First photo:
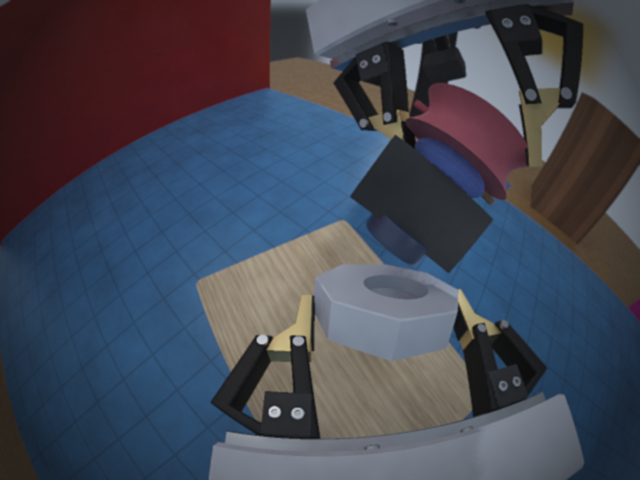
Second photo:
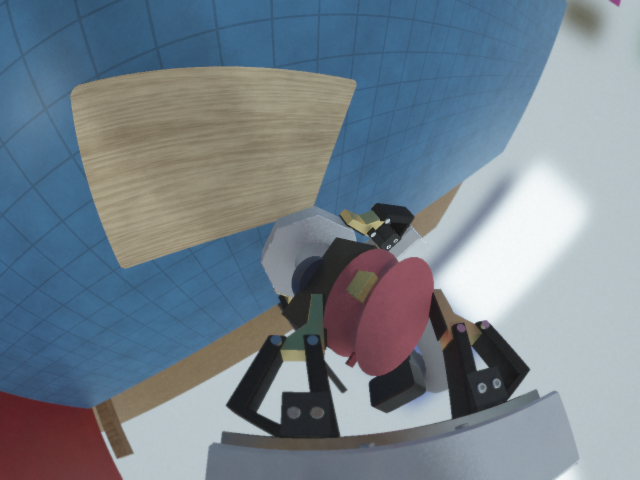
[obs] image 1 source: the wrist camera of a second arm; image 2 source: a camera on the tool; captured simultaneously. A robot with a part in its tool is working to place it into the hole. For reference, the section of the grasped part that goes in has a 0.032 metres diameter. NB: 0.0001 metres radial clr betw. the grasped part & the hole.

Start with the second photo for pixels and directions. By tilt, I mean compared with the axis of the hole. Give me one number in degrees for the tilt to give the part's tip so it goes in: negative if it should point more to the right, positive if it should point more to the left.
-30.6°

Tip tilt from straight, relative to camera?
9.1° away from the camera.

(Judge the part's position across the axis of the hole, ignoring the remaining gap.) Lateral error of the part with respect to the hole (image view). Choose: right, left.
Left

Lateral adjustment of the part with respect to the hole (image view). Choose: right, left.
Right

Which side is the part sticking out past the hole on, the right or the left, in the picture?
left
